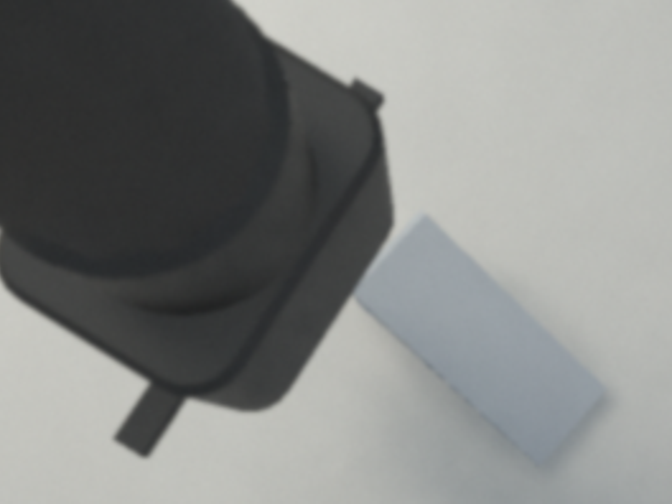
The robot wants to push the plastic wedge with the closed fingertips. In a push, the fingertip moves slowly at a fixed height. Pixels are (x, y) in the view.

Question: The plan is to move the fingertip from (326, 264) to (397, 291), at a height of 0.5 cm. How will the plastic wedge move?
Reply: It slides along with almost no turn.
